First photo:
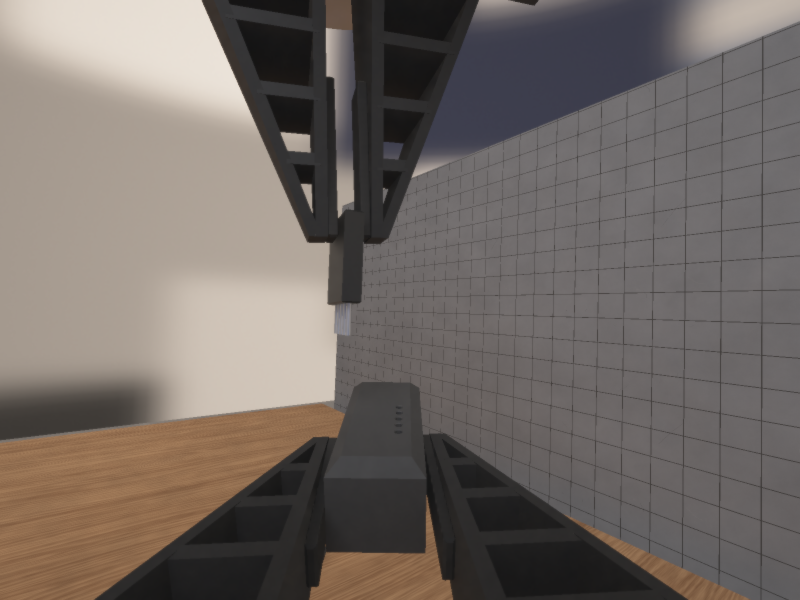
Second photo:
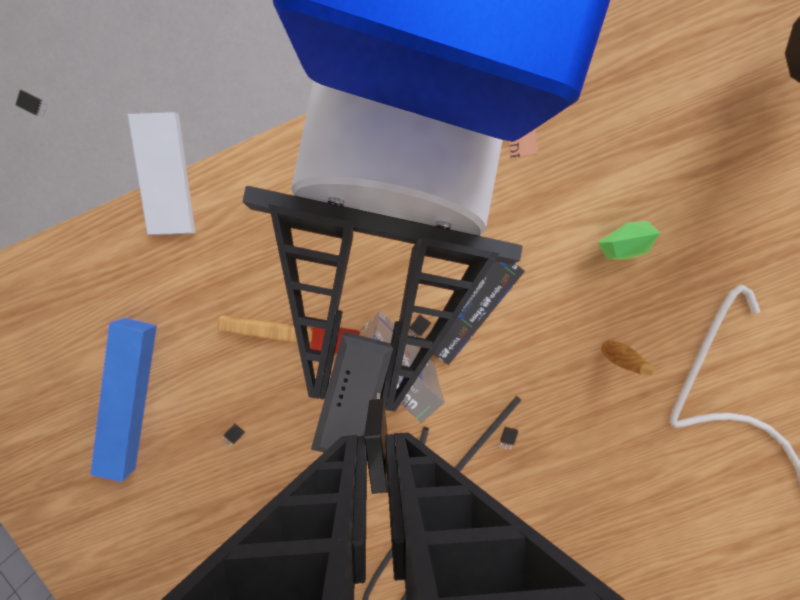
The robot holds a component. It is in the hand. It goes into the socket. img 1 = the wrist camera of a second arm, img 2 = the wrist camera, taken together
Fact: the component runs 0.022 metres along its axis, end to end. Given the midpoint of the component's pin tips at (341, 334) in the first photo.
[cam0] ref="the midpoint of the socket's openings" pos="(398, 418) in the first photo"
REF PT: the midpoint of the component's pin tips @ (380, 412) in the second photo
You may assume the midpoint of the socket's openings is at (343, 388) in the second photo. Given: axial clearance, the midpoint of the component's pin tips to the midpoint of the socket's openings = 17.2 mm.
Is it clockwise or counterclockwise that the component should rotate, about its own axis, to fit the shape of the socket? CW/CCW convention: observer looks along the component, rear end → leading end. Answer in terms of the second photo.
Clockwise

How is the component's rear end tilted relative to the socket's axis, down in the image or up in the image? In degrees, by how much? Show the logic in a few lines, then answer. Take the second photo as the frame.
Leading end at (380, 412)
20 mm back along its center line: (376, 459)
If it were straight, that would be at (384, 439)
The difference has a component of 20.6 px down in the image
At about 4.71 px/mm, that's 20.6 / 4.71 = 4.4 mm
Its rear end leans asin(4.4 / 20) = 13° that way, so its leading end points up in the image
Answer: Down, 13°

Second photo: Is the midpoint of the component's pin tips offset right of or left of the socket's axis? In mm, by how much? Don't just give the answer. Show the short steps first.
Leading end at (380, 412), socket at (343, 388)
Gap along the axis ≈ 17.2 mm
Pushed straight in, it lands at (377, 395)
Its miss has a component of 34.6 px right
Scale that way ≈ 3.29 px/mm
Offset = 34.6 / 3.29 = 10.5 mm
Answer: Right, 10.5 mm

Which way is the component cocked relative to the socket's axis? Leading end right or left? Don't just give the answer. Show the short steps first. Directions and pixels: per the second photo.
Leading end at (380, 412)
20 mm back along its center line: (376, 459)
If it were straight, that would be at (384, 439)
The difference has a component of 8.1 px left
At about 4.72 px/mm, that's 8.1 / 4.72 = 1.7 mm
Its rear end leans asin(1.7 / 20) = 5° that way, so its leading end points right
Answer: Right

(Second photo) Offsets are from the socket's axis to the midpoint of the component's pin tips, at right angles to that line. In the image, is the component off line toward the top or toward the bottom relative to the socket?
Toward the bottom
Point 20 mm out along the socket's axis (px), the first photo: (398, 319)
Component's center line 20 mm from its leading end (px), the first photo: (345, 230)
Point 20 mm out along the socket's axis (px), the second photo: (339, 407)
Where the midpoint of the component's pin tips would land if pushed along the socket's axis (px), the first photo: (344, 419)
